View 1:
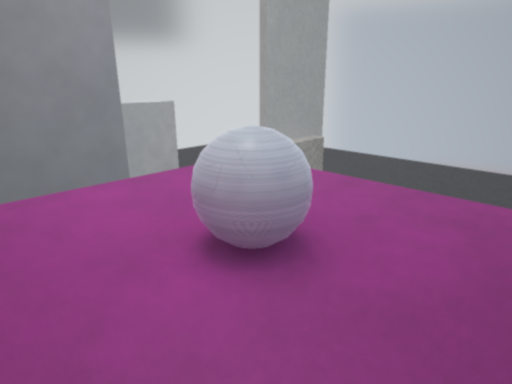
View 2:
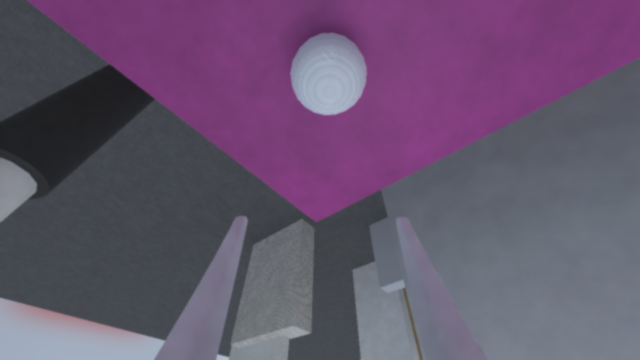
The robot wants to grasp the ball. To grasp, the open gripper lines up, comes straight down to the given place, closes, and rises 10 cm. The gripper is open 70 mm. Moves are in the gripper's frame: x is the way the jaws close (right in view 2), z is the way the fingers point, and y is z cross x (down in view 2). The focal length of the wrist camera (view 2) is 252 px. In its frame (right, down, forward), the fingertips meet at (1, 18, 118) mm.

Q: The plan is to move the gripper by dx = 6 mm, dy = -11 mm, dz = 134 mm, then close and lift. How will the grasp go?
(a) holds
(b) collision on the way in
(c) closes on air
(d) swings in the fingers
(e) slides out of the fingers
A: a

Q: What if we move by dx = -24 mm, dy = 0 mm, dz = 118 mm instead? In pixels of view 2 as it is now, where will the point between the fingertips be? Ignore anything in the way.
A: (292, 105)

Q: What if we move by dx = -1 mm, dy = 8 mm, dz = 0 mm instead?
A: (318, 229)

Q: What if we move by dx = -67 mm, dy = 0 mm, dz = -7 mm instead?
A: (172, 231)

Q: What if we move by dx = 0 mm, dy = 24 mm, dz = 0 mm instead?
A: (321, 247)
